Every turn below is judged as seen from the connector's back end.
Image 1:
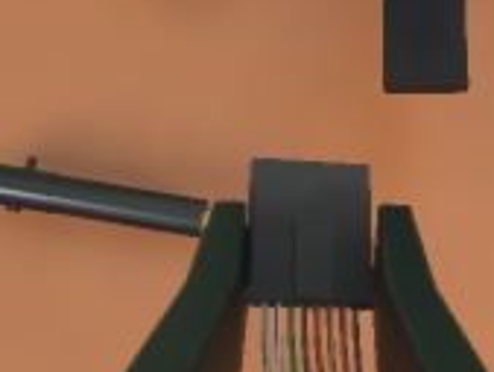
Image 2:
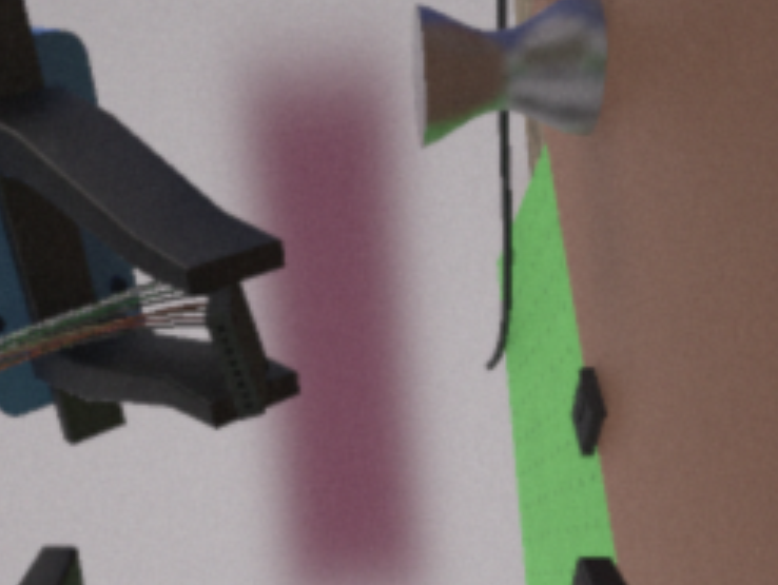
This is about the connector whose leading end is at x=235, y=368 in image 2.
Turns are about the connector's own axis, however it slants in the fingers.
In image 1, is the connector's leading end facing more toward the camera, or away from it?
Away
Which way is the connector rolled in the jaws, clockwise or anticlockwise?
Clockwise
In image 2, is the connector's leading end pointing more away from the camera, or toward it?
Toward
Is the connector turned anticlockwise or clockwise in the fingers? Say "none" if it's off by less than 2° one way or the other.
Clockwise
